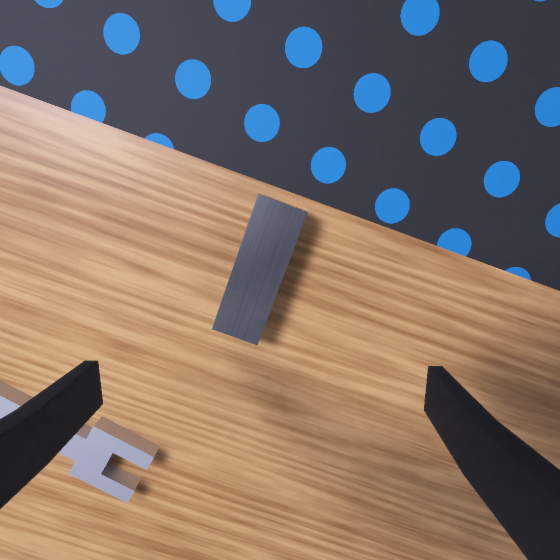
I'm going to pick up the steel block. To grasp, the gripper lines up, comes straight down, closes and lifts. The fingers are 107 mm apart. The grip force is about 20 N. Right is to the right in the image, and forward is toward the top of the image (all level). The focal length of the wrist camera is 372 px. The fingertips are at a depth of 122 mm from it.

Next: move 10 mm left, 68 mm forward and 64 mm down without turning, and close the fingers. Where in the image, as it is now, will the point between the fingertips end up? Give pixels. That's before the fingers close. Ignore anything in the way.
(249, 179)

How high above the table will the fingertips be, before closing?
7 mm

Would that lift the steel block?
No.

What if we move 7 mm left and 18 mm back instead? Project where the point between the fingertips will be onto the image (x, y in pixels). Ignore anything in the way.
(242, 434)

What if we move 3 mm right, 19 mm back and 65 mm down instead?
(277, 355)
